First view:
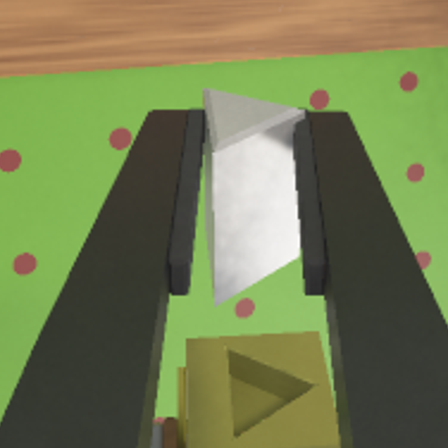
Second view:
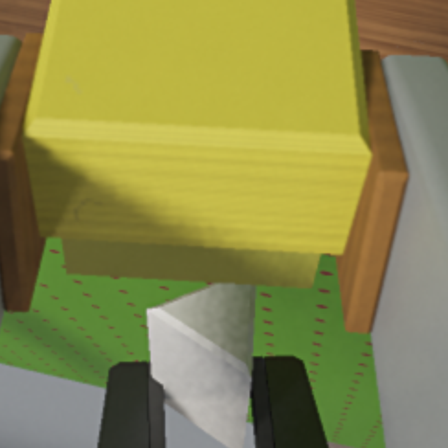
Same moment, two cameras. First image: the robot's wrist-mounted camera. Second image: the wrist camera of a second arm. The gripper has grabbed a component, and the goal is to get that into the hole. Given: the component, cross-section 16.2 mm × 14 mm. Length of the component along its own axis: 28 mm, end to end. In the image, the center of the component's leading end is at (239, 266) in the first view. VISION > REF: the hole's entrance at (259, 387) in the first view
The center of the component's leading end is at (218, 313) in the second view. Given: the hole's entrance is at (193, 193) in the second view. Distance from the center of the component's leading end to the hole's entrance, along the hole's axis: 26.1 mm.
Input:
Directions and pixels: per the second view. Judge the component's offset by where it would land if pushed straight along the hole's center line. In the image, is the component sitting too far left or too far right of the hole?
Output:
Right
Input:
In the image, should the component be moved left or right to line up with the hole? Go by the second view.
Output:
Left
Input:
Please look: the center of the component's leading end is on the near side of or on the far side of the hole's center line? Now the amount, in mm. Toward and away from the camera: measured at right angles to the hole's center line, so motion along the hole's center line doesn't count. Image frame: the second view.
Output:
0.5 mm to the far side
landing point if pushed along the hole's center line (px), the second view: (231, 193)
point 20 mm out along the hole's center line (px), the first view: (264, 296)
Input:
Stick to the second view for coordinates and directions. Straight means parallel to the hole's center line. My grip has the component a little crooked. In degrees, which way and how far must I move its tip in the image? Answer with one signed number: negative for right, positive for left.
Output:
-2°
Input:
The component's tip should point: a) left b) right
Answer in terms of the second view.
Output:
b
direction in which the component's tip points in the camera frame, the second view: [-0.02, -0.64, -0.76]
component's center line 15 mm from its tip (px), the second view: (216, 365)
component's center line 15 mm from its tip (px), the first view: (240, 187)
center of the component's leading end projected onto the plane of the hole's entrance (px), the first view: (234, 387)
